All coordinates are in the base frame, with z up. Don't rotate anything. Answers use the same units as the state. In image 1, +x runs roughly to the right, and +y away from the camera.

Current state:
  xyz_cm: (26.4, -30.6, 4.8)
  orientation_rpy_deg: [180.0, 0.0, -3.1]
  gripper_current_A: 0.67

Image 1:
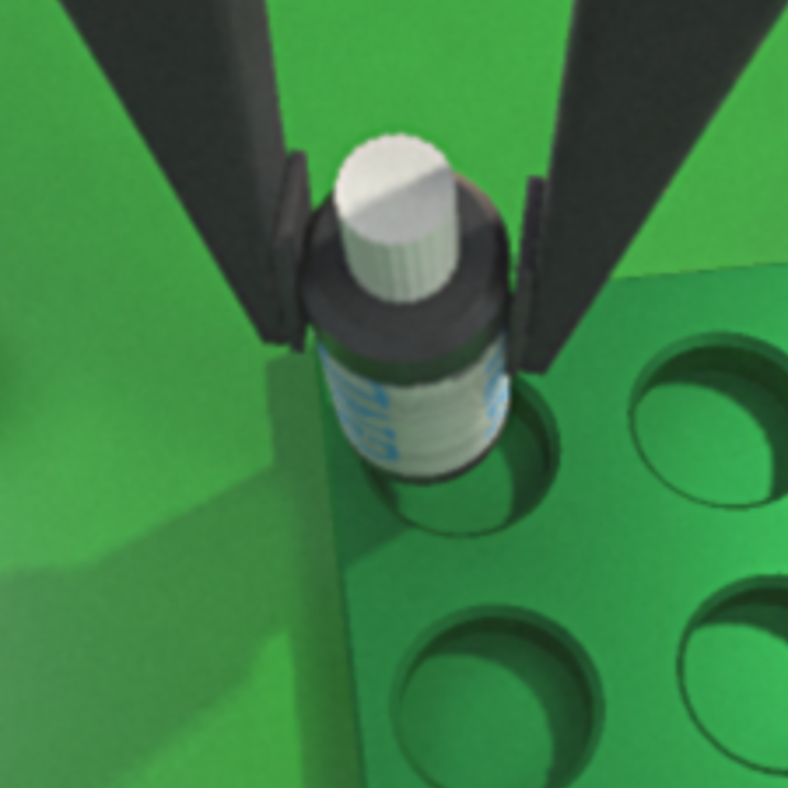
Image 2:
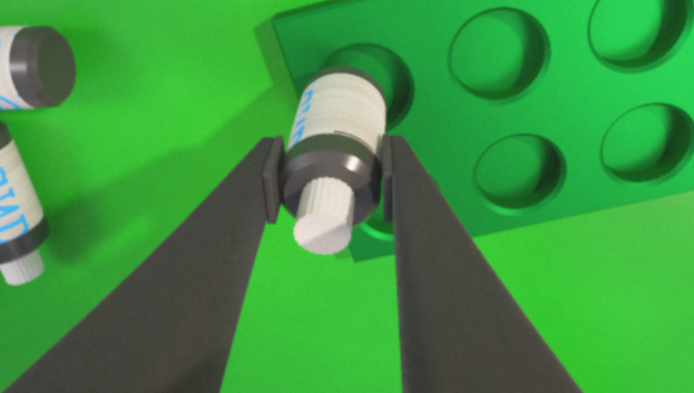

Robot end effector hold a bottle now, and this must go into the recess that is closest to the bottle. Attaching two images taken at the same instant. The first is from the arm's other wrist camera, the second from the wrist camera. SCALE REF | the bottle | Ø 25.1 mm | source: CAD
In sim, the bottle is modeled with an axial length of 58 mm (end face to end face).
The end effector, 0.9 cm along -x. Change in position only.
(-0.9, 0.0, 0.0)
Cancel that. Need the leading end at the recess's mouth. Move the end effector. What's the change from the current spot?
(0.6, -0.1, -0.8)
